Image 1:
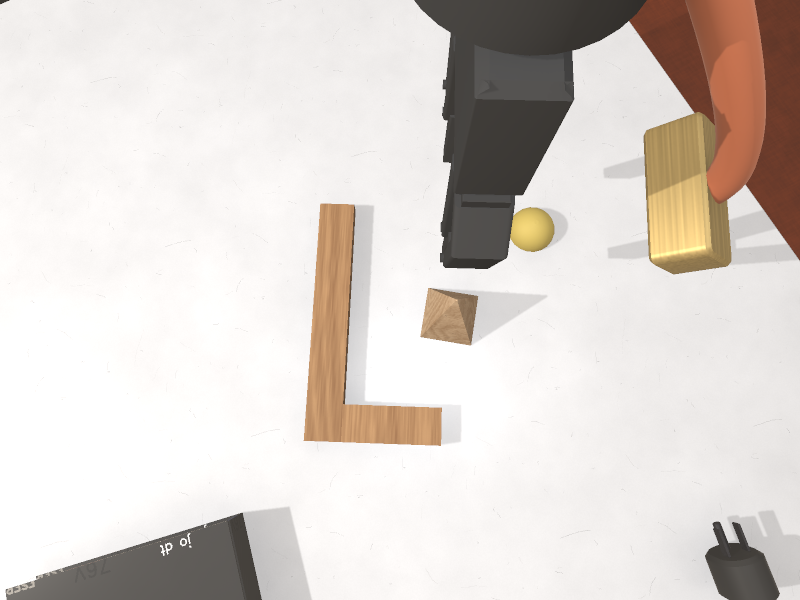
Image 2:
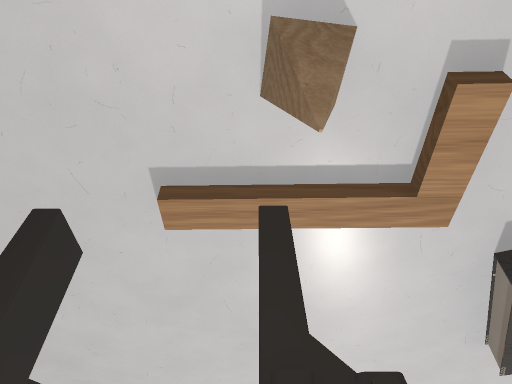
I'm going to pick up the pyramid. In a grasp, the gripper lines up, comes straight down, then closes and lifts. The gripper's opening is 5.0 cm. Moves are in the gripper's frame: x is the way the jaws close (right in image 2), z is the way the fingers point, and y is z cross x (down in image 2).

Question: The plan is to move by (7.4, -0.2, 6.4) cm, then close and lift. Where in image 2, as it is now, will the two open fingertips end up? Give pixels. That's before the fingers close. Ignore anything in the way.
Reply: (320, 101) and (451, 99)

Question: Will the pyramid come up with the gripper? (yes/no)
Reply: no

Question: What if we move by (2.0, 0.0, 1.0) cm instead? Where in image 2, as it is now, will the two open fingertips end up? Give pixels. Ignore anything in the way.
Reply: (153, 204) and (328, 202)

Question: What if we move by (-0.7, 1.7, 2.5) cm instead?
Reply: (94, 210) and (239, 208)

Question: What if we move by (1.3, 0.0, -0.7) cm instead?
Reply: (112, 251) and (309, 249)

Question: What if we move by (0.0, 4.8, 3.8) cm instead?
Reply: (143, 241) and (260, 239)

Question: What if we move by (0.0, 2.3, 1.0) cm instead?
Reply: (107, 256) and (260, 254)

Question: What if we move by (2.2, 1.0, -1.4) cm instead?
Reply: (152, 297) and (346, 295)

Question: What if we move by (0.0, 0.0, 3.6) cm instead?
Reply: (110, 152) and (258, 150)

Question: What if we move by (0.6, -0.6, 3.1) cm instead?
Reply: (121, 147) and (278, 144)
